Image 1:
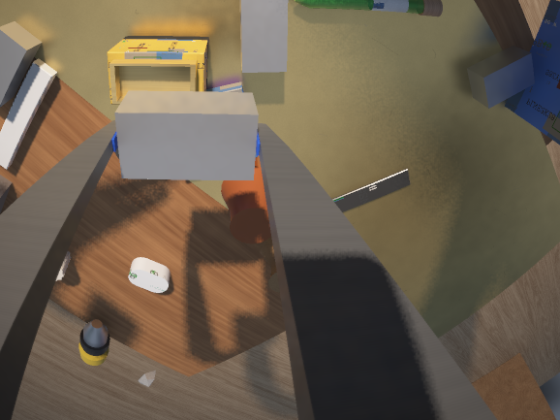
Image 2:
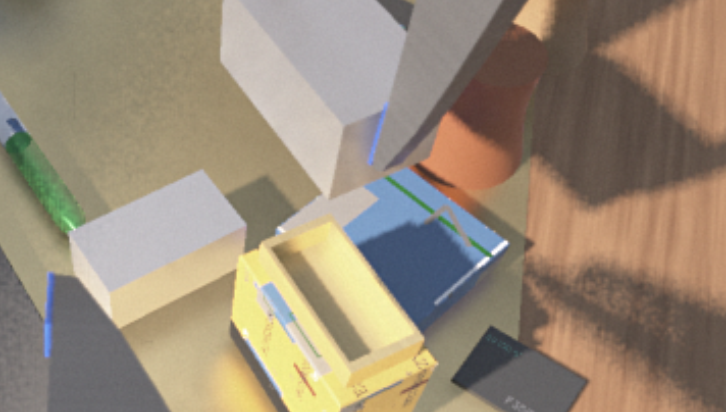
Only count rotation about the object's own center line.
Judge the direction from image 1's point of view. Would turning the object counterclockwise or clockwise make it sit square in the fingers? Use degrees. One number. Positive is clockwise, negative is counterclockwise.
0
